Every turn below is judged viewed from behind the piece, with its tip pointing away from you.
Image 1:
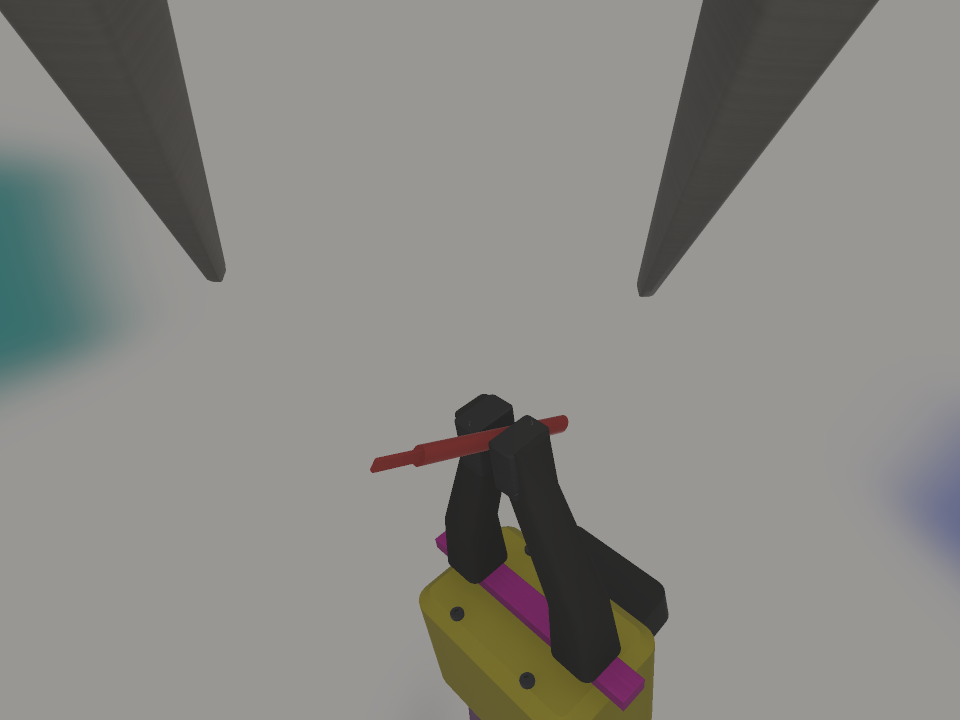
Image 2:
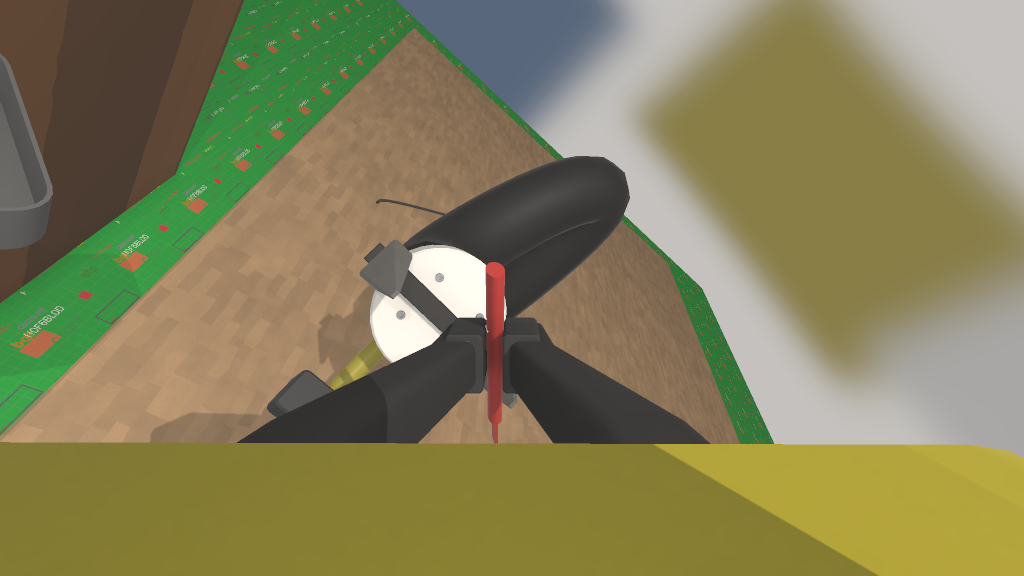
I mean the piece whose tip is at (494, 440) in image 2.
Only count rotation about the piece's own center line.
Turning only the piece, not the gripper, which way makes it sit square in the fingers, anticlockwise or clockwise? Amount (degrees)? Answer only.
16° clockwise
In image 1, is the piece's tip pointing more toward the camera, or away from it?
toward
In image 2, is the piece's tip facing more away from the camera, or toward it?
away
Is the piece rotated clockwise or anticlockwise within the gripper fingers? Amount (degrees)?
16° anticlockwise
